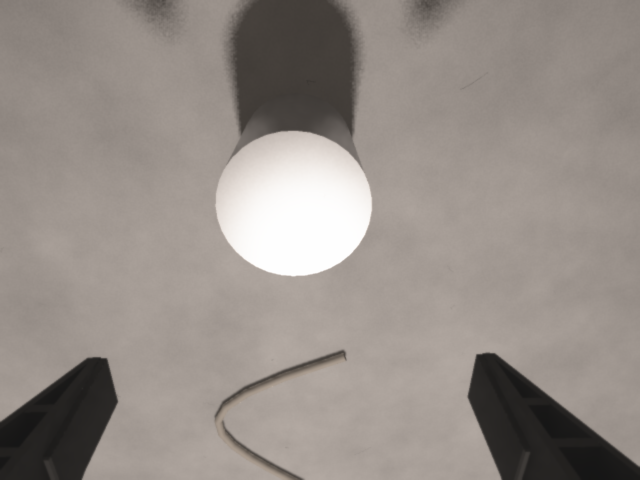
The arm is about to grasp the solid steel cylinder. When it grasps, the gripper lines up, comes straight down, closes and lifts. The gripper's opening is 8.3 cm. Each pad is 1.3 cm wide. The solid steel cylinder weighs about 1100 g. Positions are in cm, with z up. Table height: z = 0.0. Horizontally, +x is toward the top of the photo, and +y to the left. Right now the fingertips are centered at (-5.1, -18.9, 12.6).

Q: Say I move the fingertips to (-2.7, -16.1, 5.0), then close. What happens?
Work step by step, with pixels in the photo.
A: Open fingertips: (101, 176) and (335, 177)
Their height above the table: 5.0 cm
Way in: a finger hits the solid steel cylinder at (343, 177).
Answer: A finger hits the solid steel cylinder on the way in.
